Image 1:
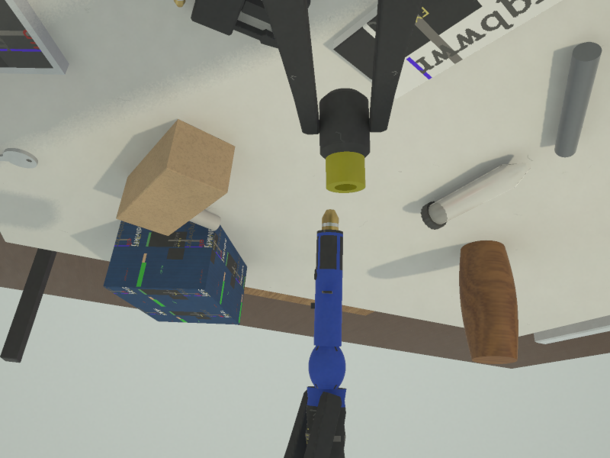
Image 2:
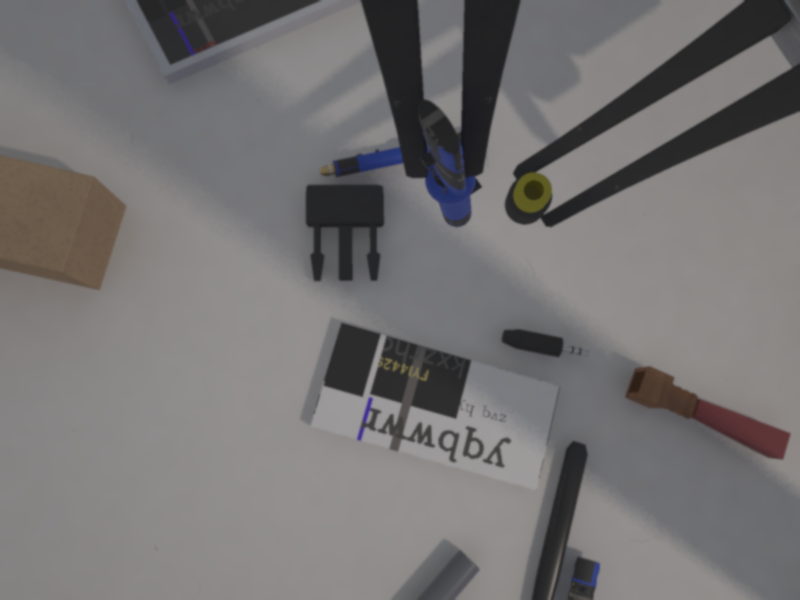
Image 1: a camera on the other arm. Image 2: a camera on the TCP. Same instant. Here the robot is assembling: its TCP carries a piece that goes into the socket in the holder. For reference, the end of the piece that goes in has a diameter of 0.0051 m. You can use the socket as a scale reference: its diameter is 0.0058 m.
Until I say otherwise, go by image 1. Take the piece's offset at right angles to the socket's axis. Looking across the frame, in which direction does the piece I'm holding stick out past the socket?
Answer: To the left.
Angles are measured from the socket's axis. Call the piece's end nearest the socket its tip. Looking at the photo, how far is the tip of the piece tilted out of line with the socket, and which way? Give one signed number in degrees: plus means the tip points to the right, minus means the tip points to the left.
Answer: 2°
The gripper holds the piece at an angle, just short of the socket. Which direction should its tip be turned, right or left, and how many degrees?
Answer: Left, 2 degrees
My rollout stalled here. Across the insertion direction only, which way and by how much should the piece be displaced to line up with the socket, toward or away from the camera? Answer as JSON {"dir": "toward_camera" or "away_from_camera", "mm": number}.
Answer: {"dir": "toward_camera", "mm": 22.2}
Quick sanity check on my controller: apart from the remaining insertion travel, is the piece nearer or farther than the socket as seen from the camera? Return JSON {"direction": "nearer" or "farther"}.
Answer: {"direction": "farther"}
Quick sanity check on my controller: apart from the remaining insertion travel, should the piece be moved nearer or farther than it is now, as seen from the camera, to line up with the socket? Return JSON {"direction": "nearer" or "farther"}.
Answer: {"direction": "nearer"}
